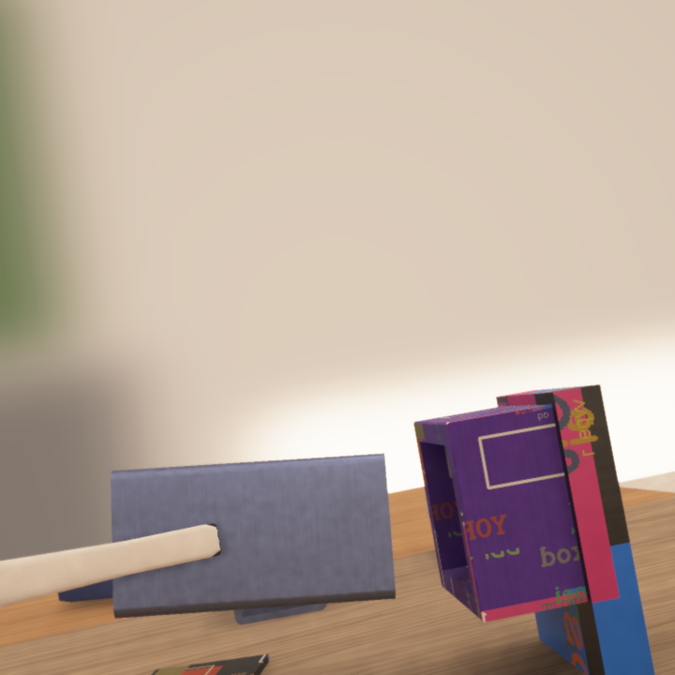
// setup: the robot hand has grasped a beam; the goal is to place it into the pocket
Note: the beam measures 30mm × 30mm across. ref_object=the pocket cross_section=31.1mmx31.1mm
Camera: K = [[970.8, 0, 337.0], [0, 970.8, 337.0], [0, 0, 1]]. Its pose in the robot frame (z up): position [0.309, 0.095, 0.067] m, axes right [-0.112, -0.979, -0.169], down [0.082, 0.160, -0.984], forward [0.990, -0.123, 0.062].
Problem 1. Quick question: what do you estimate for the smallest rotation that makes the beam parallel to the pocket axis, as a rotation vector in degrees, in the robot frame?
[-6, 0, 4]

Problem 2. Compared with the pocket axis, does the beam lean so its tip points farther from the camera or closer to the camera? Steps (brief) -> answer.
If it were straight, the beam would be seen about 83° from end-on
It's seen about 86° from end-on
Its rear end leans 86 - 83 = 3° farther from the camera, so its tip points closer to the camera
Final answer: closer

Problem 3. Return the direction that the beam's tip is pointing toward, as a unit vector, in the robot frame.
[-0.09, -0.99, -0.11]

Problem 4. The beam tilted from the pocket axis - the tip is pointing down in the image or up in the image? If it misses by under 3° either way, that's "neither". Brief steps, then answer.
Tip at [385, 525]
30 mm back along its center line: [250, 534]
If it were straight, that would be at [251, 550]
The difference has a component of 15.8 px up in the image
At about 4.63 px/mm, that's 15.8 / 4.63 = 3.4 mm
Its rear end leans asin(3.4 / 30) = 7° that way, so its tip points down in the image
Final answer: down

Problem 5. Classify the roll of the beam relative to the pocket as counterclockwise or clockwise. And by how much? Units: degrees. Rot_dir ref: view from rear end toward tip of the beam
counterclockwise, 7°

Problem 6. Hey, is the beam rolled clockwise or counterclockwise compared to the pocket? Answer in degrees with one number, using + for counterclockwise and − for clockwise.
7
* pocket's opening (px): [444, 512]
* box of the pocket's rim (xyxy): [419, 441, 472, 594]
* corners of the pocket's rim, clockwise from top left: [419, 441], [446, 445], [472, 594], [442, 570]
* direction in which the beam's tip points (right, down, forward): [1.00, -0.06, 0.03]
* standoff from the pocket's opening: 13.4 mm
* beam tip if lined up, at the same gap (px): [385, 523]
